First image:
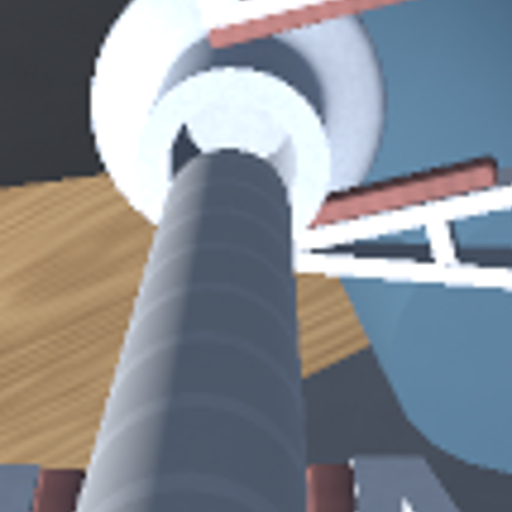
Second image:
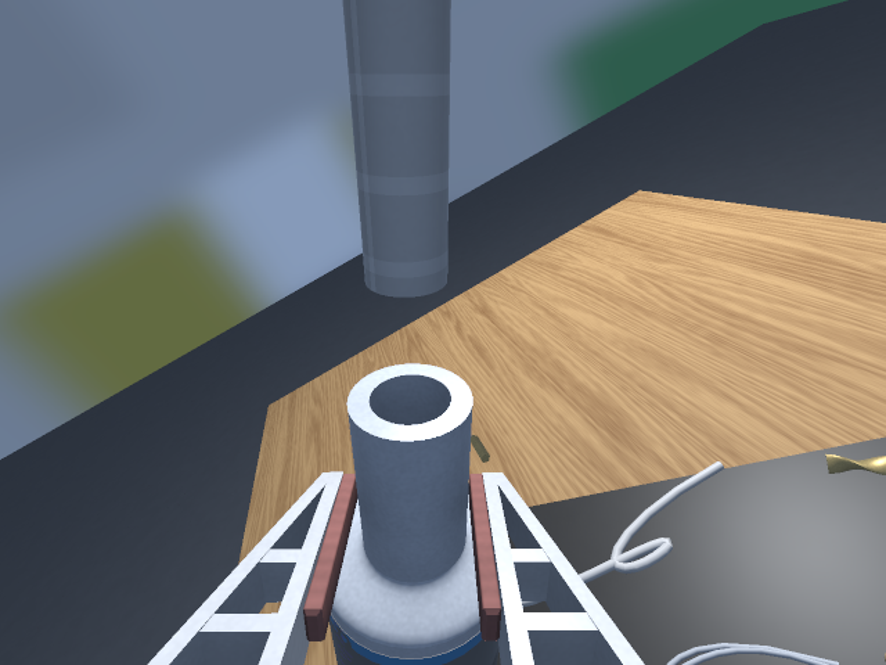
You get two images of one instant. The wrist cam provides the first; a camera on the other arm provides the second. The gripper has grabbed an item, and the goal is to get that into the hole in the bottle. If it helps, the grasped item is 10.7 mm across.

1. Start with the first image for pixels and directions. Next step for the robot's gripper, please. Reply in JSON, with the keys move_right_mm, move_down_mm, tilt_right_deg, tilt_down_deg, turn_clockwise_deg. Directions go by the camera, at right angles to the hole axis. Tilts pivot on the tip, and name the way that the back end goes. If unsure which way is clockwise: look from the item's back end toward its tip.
{"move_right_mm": 0.0, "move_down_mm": 0.0, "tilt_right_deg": 0, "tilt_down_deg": 0, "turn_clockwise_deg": 0}
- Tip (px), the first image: (227, 210)
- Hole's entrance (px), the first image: (232, 164)
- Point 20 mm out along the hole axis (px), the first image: (227, 213)
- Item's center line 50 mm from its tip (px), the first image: (204, 425)
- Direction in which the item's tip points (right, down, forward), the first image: [-0.02, -0.08, 1.00]
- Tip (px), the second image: (406, 280)
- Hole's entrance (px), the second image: (410, 397)
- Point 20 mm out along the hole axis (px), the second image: (406, 274)
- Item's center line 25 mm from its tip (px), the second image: (399, 58)
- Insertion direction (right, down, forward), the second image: [-0.01, 0.87, 0.49]
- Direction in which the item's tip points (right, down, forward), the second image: [-0.01, 0.87, 0.49]
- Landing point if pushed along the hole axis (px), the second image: (410, 397)
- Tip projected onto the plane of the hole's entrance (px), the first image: (232, 164)
